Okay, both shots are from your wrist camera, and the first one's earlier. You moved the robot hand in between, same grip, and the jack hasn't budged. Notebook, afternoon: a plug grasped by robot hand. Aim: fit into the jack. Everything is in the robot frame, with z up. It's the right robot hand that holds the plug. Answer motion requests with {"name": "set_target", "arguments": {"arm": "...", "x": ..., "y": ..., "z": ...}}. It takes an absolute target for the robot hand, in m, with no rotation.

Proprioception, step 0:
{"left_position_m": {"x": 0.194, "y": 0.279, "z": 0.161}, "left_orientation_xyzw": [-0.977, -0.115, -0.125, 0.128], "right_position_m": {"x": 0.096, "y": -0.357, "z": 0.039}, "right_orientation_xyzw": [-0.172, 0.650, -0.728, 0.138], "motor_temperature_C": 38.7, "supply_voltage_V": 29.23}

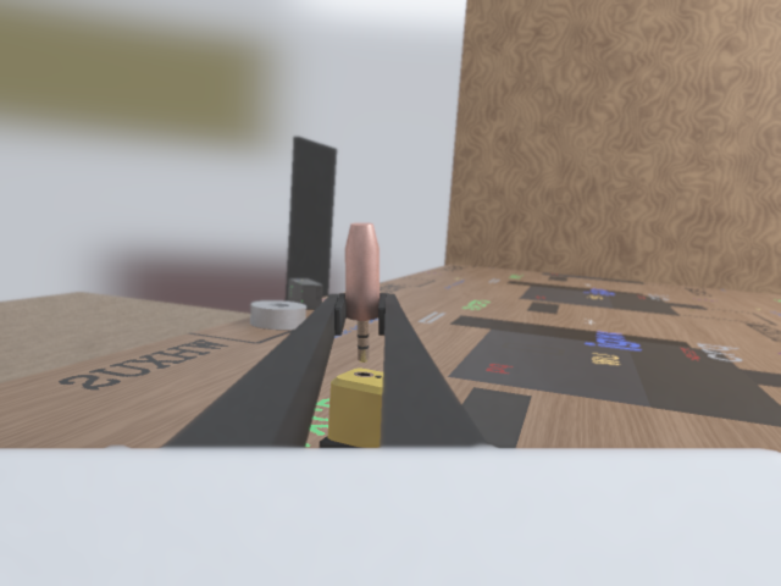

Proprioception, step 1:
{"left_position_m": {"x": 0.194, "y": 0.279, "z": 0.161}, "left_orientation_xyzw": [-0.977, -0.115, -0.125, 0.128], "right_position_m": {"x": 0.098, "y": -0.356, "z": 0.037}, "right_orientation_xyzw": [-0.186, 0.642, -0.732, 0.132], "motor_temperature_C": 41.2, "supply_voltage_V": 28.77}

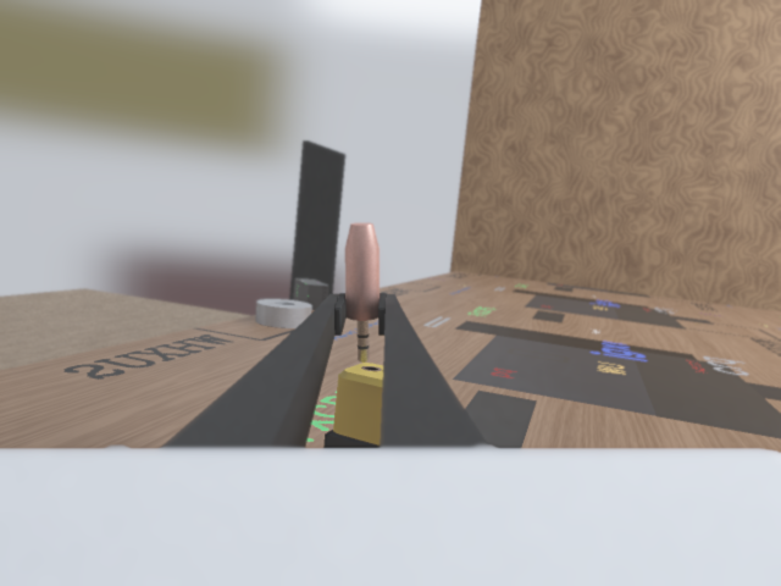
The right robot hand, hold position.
{"name": "set_target", "arguments": {"arm": "right", "x": 0.098, "y": -0.356, "z": 0.037}}

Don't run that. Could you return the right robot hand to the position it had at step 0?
{"name": "set_target", "arguments": {"arm": "right", "x": 0.096, "y": -0.357, "z": 0.039}}
